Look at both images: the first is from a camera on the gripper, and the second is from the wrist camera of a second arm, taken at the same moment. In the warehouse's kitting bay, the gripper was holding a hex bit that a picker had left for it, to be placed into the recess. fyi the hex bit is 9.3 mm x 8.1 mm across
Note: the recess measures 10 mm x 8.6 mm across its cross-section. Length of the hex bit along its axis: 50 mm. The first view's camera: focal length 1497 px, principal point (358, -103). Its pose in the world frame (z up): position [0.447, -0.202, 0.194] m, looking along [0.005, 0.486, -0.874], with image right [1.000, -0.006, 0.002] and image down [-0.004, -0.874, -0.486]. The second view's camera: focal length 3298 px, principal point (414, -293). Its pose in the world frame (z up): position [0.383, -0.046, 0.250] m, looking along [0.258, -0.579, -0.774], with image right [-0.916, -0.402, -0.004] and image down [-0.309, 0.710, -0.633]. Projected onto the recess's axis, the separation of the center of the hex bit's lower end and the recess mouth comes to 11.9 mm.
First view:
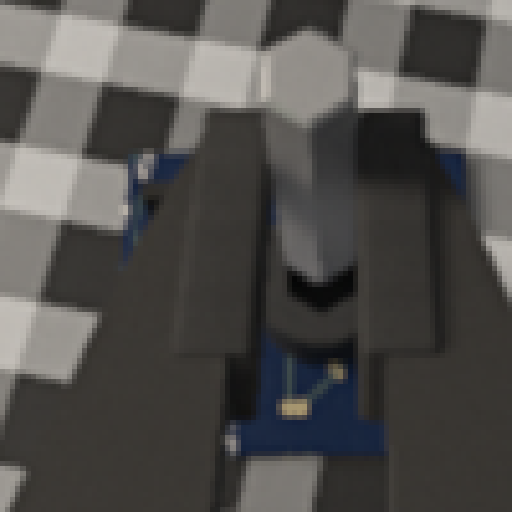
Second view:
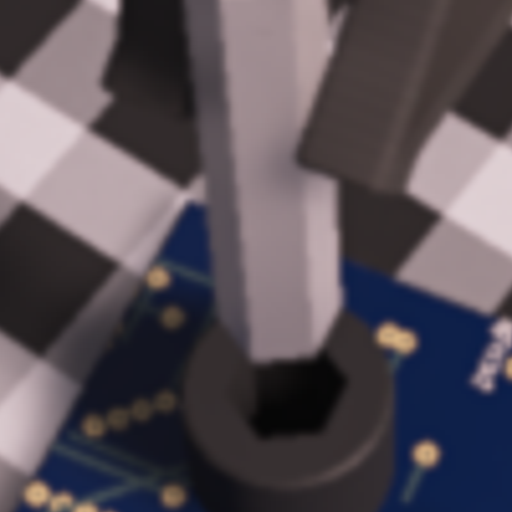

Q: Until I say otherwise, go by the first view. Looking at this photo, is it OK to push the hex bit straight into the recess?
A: Yes. It's lined up and straight, so slide it straight in.
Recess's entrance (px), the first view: (322, 273)
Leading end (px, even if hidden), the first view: (320, 243)
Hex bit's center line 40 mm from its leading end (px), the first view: (312, 117)
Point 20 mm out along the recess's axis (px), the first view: (318, 224)
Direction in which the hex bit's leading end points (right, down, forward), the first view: [0.00, 0.49, 0.87]
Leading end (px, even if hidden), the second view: (279, 314)
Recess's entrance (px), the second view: (286, 387)
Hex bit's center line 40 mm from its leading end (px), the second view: (257, 20)
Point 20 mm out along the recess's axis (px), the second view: (277, 259)
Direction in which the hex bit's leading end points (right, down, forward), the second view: [0.01, 0.63, 0.77]
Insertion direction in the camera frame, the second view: [0.00, 0.63, 0.77]
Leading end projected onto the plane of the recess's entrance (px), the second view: (284, 388)
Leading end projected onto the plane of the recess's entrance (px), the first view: (322, 271)
